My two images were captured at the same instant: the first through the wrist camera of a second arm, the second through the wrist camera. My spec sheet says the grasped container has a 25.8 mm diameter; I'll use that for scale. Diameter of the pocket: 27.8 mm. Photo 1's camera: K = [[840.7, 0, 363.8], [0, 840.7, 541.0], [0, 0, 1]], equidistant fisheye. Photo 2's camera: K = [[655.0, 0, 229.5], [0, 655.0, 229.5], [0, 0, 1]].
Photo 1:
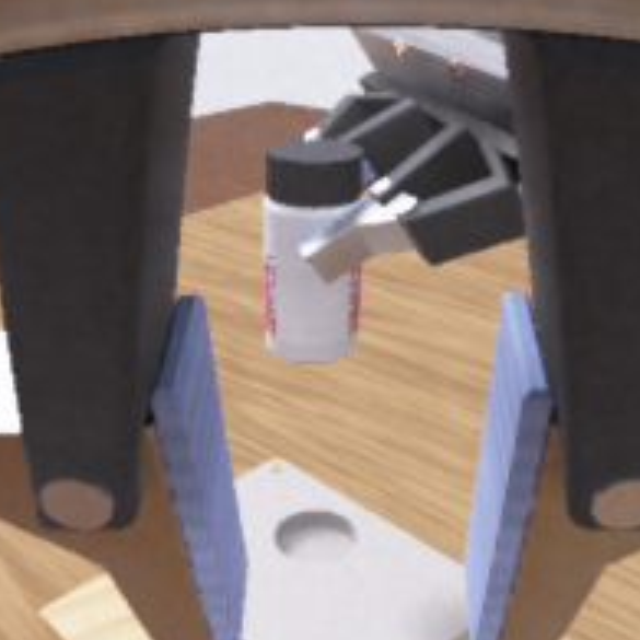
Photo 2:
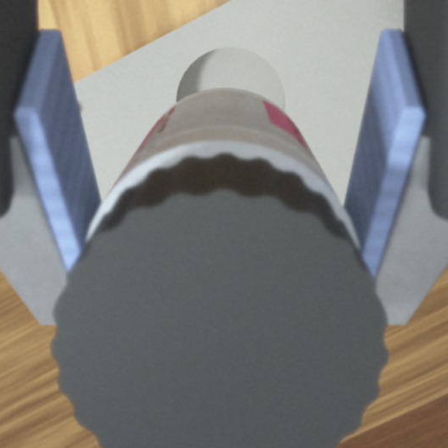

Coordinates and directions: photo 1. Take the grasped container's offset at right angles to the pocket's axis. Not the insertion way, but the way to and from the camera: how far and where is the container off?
0.8 mm too close to the camera
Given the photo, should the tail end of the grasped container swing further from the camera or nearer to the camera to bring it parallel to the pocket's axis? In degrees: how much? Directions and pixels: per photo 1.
1 degree further
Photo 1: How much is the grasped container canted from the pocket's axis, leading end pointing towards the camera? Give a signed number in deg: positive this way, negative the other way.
-1
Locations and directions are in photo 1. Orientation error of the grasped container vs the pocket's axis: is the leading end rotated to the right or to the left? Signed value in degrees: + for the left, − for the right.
0
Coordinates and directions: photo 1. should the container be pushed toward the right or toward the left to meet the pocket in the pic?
toward the right
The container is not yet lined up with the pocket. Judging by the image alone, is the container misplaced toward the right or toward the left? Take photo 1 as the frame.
Toward the left
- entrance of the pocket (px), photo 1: x=315, y=535
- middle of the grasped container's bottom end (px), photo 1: x=312, y=345
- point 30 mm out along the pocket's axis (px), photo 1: x=315, y=460
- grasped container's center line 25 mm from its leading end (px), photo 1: x=313, y=263
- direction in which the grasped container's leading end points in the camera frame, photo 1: [-0.04, 0.75, 0.66]
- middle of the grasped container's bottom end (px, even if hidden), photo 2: x=225, y=171
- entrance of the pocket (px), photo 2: x=230, y=103
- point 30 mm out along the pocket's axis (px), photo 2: x=227, y=123
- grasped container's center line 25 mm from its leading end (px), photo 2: x=223, y=220
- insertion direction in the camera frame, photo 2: [0.02, -0.32, 0.95]
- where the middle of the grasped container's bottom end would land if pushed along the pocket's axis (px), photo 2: x=232, y=107
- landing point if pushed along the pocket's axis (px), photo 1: x=313, y=537
